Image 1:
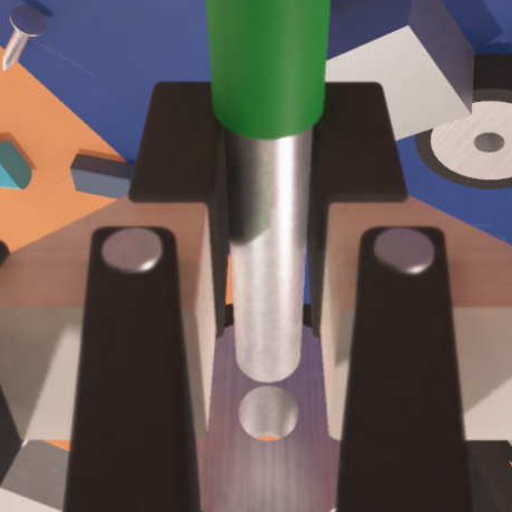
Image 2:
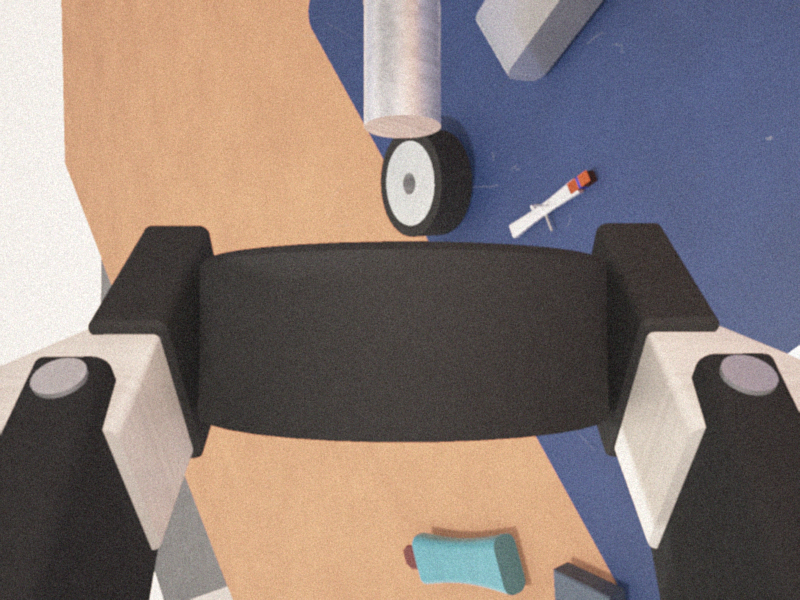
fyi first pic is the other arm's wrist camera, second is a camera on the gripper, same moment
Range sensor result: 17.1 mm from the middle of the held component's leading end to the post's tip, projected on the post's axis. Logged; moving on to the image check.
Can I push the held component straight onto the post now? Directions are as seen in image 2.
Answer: Yes. It's lined up and straight, so push it straight on.

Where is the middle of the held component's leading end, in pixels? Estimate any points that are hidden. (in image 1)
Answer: [268, 412]

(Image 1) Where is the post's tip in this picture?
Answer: [268, 353]

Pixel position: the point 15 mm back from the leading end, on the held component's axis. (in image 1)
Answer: [268, 455]

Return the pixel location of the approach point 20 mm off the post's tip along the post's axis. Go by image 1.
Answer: [268, 420]

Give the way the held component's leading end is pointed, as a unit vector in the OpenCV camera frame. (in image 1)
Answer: [0.00, -0.73, -0.69]

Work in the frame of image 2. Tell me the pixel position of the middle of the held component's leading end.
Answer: [403, 265]

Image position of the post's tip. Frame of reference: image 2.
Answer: [402, 127]

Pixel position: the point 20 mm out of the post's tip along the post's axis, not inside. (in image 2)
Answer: [403, 289]

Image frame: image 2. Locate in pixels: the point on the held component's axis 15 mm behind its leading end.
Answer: [403, 388]

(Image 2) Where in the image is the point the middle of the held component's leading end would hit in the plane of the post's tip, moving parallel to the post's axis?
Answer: [402, 126]

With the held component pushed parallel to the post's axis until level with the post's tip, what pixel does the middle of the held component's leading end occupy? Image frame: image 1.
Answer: [268, 354]
